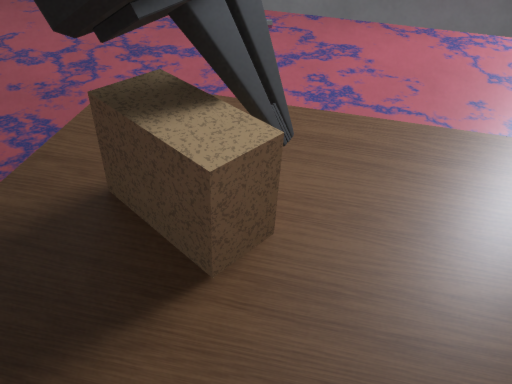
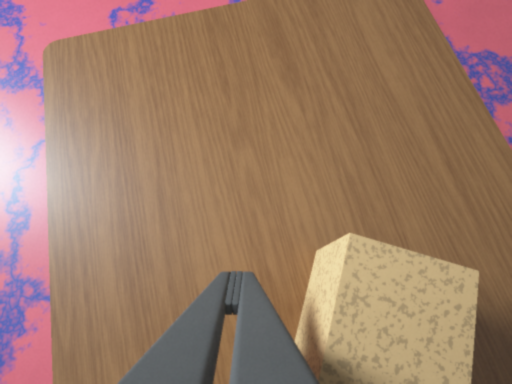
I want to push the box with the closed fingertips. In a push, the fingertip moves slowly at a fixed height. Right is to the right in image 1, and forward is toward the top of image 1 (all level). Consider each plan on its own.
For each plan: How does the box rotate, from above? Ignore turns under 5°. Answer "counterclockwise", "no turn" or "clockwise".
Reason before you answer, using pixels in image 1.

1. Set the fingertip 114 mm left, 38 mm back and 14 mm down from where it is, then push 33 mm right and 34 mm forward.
Center of mass: (184, 165)
Path: (47, 199) to (133, 161)
Looking along the push, its line passes 38 mm left of the center of mass.
Pushing on the left turns it clockwise.
Answer: clockwise

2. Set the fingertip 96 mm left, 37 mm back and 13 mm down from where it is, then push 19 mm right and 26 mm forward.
Center of mass: (184, 165)
Path: (85, 197) to (138, 167)
Looking along the push, its line passes 30 mm left of the center of mass.
Pushing on the left turns it clockwise.
Answer: clockwise
